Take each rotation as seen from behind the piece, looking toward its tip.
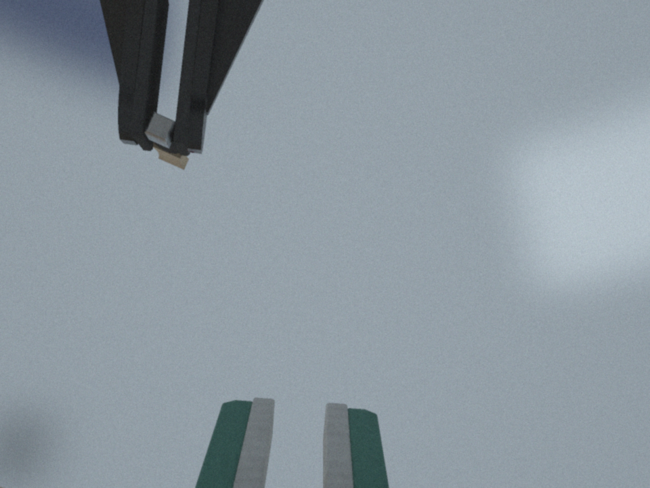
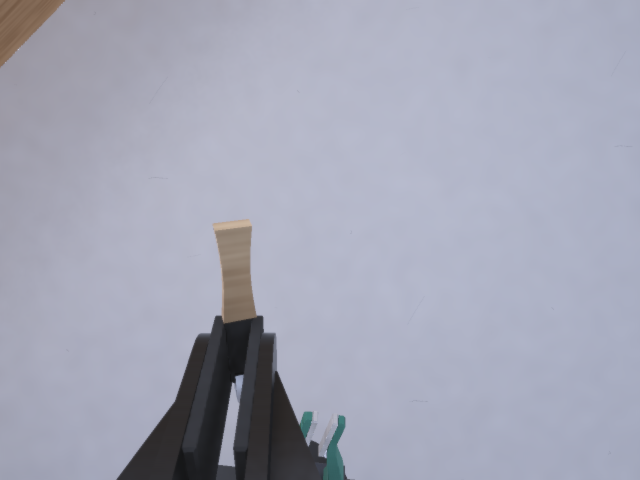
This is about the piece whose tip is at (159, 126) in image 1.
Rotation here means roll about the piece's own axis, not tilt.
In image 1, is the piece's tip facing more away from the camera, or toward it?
Toward

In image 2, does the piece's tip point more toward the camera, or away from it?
Away

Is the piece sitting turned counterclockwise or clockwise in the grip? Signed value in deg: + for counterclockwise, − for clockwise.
+17
